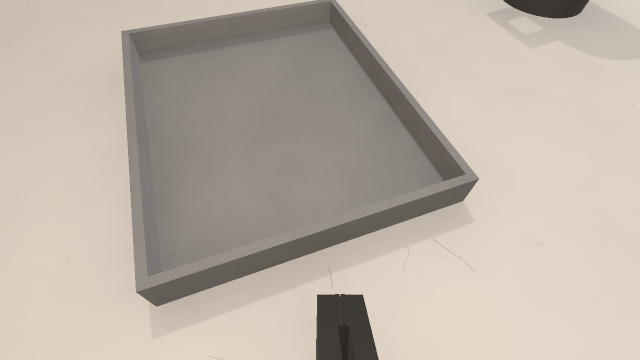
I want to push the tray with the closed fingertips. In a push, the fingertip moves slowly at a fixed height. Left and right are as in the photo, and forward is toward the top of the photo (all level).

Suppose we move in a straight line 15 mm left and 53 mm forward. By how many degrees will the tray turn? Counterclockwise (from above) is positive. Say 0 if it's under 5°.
0

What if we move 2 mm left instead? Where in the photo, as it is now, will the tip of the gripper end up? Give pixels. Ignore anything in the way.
(333, 320)
